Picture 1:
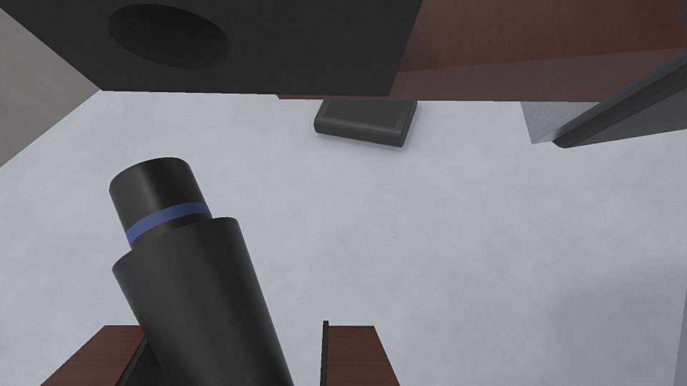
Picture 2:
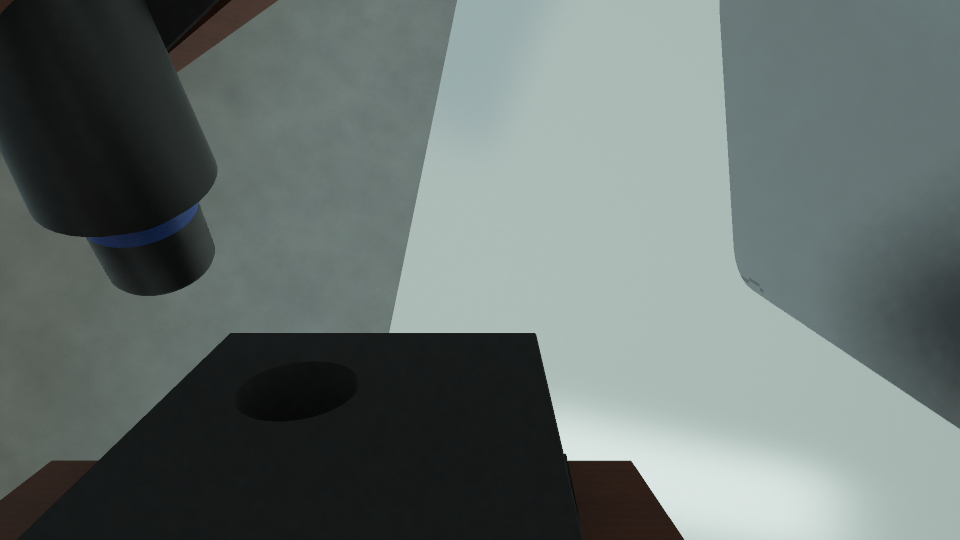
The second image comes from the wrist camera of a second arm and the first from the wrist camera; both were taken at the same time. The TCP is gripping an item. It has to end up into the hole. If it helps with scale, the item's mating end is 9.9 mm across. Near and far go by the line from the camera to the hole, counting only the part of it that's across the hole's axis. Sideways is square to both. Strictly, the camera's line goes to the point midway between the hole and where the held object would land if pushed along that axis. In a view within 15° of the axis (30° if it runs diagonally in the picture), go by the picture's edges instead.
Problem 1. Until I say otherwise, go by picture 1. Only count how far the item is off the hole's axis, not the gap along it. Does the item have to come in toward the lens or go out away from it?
in
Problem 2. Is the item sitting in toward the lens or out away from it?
out
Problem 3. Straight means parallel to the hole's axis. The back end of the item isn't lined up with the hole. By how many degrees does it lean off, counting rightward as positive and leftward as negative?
+23.5°
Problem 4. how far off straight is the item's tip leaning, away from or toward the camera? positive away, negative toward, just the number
+14.3°
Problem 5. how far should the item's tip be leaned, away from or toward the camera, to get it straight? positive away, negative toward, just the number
-14.3°
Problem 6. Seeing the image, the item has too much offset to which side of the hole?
The left
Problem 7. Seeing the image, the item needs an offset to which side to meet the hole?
The right
